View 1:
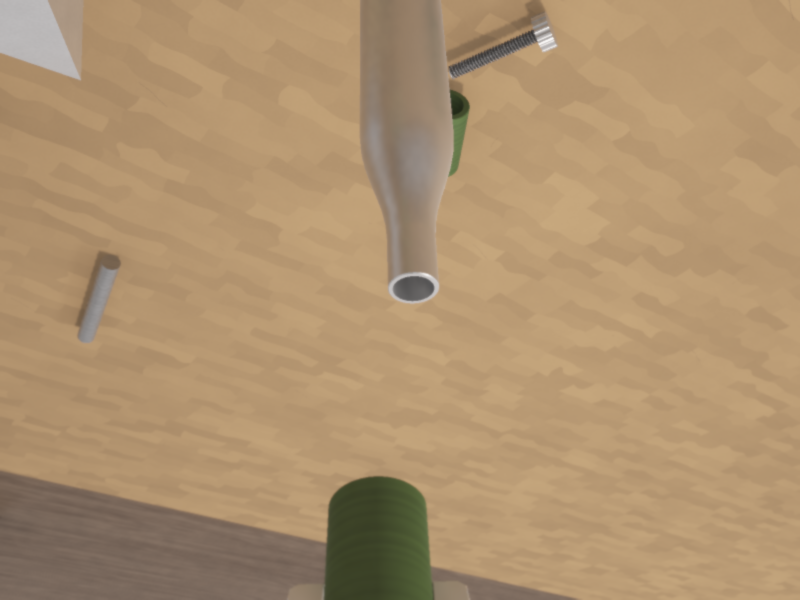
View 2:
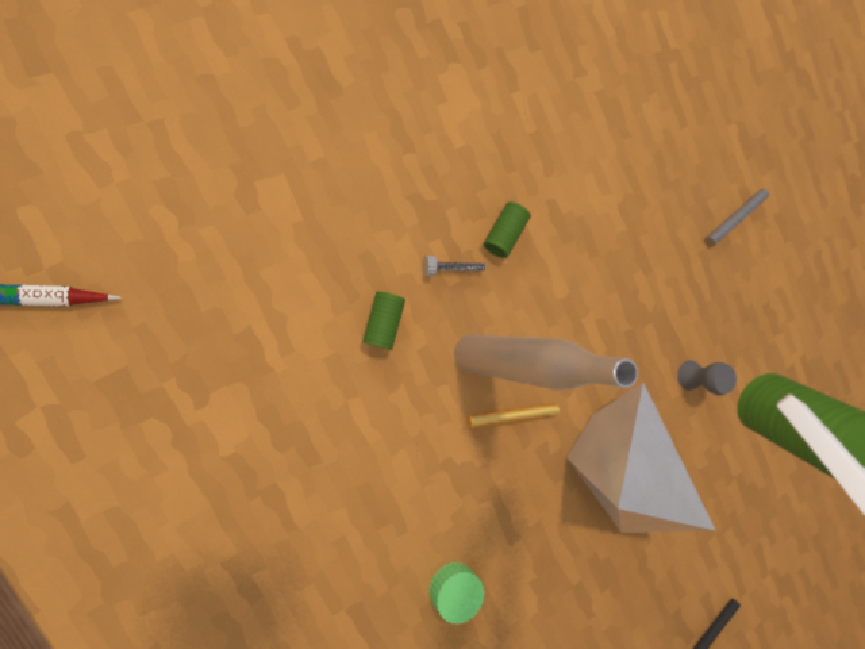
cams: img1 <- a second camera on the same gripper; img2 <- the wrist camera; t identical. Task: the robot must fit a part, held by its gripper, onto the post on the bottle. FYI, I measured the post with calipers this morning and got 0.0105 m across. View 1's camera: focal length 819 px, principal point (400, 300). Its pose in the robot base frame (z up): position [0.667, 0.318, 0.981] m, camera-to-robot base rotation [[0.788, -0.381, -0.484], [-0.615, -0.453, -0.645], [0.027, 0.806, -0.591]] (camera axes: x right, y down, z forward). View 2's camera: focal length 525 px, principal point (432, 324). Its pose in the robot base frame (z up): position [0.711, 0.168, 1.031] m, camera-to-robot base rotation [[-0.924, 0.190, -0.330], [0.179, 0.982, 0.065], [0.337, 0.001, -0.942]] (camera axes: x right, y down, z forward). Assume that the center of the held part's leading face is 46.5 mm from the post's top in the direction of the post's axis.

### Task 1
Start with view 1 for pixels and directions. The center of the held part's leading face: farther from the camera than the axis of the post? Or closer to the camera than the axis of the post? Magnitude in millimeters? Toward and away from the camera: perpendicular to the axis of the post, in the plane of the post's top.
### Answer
Closer, 0.3 mm

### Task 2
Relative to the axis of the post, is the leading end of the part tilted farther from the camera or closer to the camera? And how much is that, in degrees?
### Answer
Farther, 17°

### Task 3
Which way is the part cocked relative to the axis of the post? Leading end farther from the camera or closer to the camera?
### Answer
Farther

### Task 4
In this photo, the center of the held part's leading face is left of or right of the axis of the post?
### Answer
Left

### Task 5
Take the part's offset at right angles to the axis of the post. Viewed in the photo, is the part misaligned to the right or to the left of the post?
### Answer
Left
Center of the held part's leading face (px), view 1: (377, 507)
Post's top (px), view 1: (413, 288)
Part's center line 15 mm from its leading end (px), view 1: (378, 585)
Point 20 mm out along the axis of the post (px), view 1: (417, 373)
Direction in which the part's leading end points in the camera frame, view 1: [-0.03, -0.60, 0.80]
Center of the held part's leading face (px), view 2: (763, 401)
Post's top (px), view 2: (626, 373)
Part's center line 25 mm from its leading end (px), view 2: (849, 445)
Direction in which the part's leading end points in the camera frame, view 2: [-0.19, -0.26, 0.95]
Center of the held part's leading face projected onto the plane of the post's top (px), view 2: (642, 383)
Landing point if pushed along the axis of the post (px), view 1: (375, 289)

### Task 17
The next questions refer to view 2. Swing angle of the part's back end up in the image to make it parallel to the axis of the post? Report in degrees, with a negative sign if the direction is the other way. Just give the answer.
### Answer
16

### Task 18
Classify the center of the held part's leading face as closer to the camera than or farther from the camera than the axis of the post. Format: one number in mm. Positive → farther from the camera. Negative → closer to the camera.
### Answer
7.3

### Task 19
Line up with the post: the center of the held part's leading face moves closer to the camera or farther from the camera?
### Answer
Closer
